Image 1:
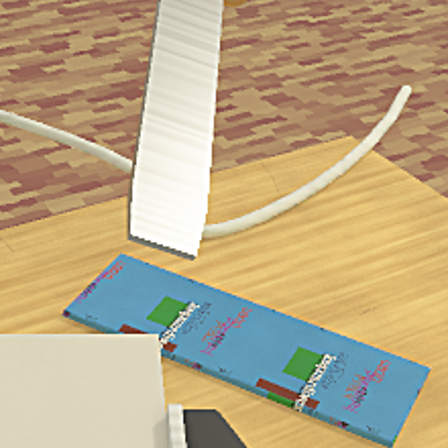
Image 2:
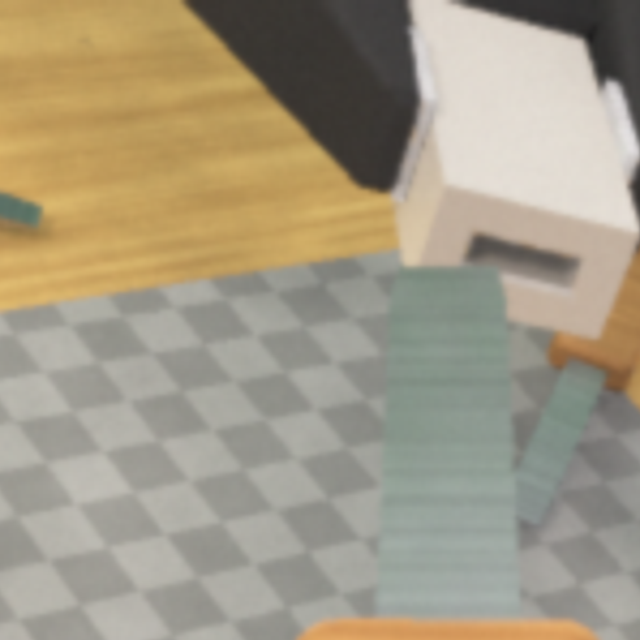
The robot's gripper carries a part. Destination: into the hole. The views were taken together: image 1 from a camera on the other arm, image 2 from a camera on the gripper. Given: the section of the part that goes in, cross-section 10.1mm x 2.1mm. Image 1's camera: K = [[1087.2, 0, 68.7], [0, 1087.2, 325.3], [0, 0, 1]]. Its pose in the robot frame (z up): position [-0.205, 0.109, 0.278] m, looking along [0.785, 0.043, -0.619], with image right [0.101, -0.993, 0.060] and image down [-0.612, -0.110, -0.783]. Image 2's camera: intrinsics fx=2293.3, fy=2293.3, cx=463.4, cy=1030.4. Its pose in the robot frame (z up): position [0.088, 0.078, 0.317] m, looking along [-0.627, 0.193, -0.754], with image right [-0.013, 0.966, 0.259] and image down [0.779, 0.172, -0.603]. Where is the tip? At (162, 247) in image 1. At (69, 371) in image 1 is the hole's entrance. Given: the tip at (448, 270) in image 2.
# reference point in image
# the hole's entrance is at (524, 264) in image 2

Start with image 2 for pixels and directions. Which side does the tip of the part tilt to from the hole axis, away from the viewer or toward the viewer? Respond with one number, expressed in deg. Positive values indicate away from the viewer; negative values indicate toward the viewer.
8.6
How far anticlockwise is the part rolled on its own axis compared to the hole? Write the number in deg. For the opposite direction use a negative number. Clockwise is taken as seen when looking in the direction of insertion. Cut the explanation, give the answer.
17.5
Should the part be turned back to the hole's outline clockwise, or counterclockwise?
clockwise
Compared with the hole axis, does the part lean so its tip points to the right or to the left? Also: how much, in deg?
4.1° right
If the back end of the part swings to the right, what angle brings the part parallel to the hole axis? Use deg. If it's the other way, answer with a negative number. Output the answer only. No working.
4.1
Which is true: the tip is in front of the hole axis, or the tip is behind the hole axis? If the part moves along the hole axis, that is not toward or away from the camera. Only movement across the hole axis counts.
In front
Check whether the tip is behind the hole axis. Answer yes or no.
No
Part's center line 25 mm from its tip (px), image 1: (176, 123)
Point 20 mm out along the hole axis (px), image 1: (69, 263)
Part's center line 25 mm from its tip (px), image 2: (448, 397)
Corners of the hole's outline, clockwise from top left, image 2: (474, 236), (583, 263), (572, 292), (464, 266)
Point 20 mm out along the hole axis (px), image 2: (551, 380)
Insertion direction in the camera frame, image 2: [-0.11, -0.75, 0.65]
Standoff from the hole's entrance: 15.7 mm
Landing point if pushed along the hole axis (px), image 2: (431, 181)
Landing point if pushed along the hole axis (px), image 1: (170, 334)
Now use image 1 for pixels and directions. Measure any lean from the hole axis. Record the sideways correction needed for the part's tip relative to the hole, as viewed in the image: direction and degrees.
Right, 8.2°
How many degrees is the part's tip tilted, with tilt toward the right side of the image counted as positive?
-8.2°
